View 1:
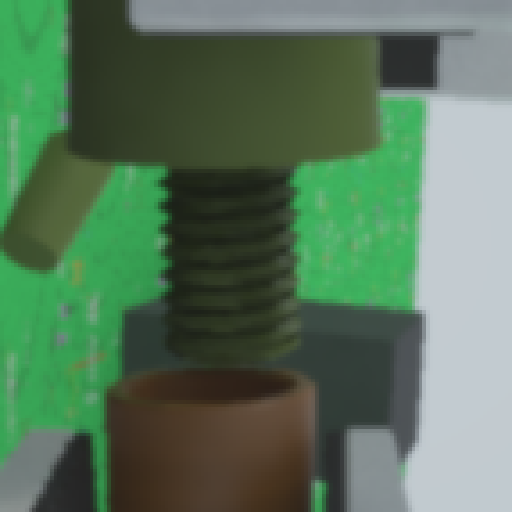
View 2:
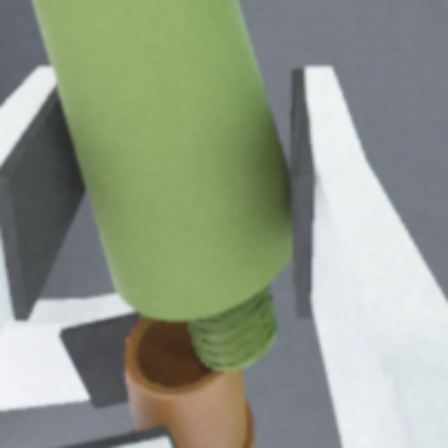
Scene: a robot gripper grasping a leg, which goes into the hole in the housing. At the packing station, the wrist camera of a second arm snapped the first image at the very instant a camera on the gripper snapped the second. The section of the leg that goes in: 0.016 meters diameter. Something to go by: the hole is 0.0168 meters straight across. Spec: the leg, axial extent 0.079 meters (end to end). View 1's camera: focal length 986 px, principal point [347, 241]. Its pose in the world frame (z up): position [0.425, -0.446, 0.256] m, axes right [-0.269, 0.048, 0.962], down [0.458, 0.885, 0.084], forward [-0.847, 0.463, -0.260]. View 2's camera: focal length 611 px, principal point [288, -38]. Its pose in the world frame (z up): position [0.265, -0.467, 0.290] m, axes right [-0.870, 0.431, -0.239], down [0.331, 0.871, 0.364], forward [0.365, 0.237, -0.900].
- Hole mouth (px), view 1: [211, 384]
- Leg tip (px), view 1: [232, 342]
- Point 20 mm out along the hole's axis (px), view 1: [209, 190]
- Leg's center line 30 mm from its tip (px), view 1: [225, 76]
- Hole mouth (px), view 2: [182, 340]
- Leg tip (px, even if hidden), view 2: [237, 333]
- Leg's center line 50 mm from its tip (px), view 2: [168, 100]
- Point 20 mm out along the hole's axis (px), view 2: [173, 255]
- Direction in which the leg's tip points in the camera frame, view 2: [0.20, 0.93, 0.30]
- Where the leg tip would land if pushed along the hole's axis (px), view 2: [238, 343]
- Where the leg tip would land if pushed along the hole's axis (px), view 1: [232, 364]
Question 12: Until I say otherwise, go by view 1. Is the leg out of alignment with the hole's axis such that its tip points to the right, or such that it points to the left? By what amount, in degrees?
Right, 1.2 degrees
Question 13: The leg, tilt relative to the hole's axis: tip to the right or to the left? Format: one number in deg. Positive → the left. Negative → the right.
-1.2
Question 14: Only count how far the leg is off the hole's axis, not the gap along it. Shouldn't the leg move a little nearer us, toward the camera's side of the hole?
Yes
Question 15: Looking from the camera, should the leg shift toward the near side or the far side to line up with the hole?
Near side
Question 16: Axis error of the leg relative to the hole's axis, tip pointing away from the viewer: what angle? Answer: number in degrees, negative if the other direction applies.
+9.6
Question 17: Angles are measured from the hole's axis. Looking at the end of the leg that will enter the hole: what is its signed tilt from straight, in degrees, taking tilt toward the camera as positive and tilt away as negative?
-9.6°
